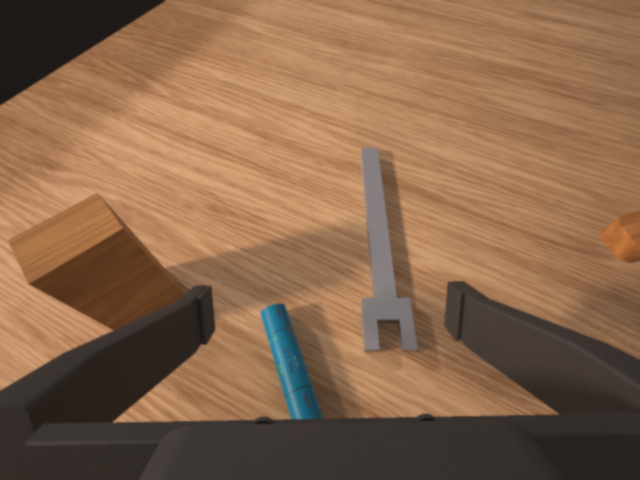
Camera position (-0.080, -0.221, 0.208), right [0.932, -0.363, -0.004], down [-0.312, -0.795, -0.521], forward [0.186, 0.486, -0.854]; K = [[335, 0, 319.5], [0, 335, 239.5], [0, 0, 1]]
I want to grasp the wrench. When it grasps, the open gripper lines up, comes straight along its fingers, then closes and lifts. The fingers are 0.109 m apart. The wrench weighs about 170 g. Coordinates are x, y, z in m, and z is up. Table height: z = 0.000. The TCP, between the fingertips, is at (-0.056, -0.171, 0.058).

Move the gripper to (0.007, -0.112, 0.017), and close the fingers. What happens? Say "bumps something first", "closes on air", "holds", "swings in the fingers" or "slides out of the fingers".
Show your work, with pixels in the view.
Open fingertips: (302, 221) and (458, 218)
Their height above the table: 0.017 m
Way in: clear.
Between the pads: nothing. They close 0.001 m to the side of it.
Answer: closes on air
